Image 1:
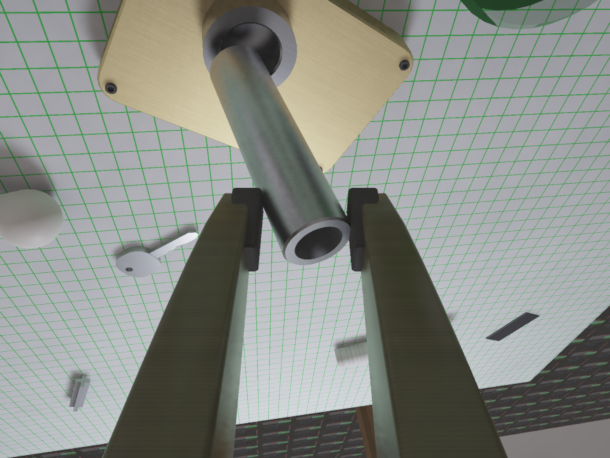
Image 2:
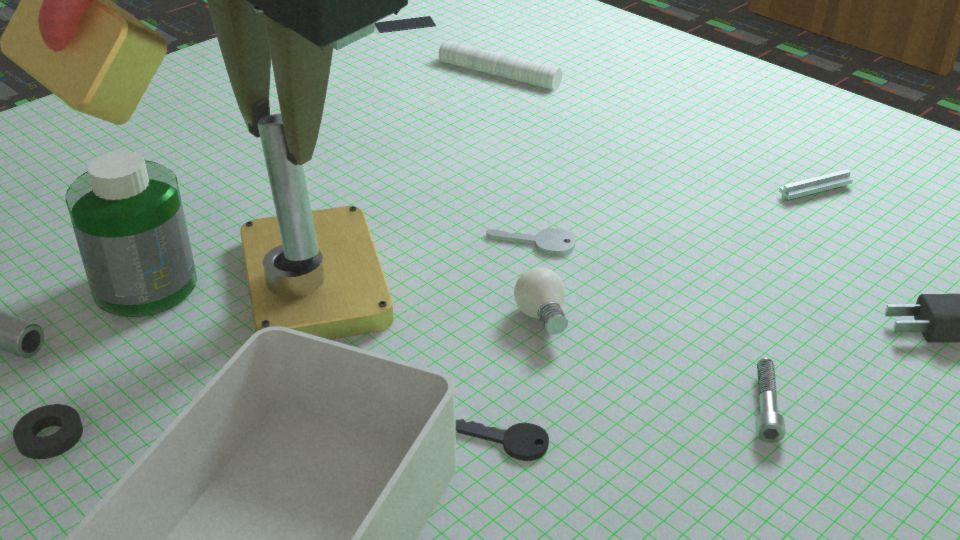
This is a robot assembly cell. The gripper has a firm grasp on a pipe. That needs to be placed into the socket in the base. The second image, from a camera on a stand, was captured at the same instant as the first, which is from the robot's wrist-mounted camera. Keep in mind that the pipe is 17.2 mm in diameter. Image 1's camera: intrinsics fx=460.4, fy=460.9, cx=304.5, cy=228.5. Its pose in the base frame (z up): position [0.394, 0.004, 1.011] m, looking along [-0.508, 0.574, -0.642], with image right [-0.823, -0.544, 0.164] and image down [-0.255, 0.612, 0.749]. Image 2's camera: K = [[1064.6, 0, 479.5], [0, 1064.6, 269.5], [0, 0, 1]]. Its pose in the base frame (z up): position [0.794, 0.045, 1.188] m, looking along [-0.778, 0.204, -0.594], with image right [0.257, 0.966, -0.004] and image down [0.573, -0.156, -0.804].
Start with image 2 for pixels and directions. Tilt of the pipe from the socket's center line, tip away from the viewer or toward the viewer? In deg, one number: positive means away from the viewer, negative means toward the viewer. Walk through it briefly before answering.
Tip at (301, 253)
50 mm back along its center line: (283, 159)
If it were straight, that would be at (291, 167)
The difference has a component of 10.1 px away from the viewer
At about 1.06 px/mm, that's 10.1 / 1.06 = 9.5 mm
Its rear end leans asin(9.5 / 50) = 11° that way, so its tip points toward the viewer
So: -11

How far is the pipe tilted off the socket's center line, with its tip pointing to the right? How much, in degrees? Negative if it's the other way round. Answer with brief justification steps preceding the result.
Tip at (301, 253)
50 mm back along its center line: (283, 159)
If it were straight, that would be at (291, 167)
The difference has a component of 6.5 px to the left
At about 2.12 px/mm, that's 6.5 / 2.12 = 3.1 mm
Its rear end leans asin(3.1 / 50) = 4° that way, so its tip points to the right
So: 4

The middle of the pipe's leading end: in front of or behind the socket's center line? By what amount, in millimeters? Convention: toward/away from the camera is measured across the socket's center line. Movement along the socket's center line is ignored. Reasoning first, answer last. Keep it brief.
Image 2: tip at (301, 253), socket at (292, 259)
Image 1: tip at (236, 70), socket at (250, 54)
Let g be the gap along the axis, d the offset away from image 2's camera, and s the offset to the right in image 2
s ≈ 5.0 mm
In image 2 it looks 2.6 mm out along the axis: 0.82 g + 0.58 d = 2.6
In image 1 it looks -5.2 mm across the axis (right is positive): 0.76 d - 0.65 s = -5.2
Solving: g = 5.0 mm, d = -2.6 mm
So: 2.6 mm in front
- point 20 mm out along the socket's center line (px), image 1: (256, 88)
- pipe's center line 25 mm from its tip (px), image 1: (260, 120)
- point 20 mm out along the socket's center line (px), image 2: (288, 226)
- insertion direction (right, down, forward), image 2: [0.00, 0.80, 0.59]
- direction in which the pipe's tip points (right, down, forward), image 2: [0.10, 0.89, 0.44]
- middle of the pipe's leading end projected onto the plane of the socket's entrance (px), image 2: (302, 261)
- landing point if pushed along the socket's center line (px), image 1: (235, 62)

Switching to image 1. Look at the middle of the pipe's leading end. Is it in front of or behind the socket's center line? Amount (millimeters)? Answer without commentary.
2.3 mm behind

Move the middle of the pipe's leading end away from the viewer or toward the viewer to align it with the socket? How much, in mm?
2.3 mm toward
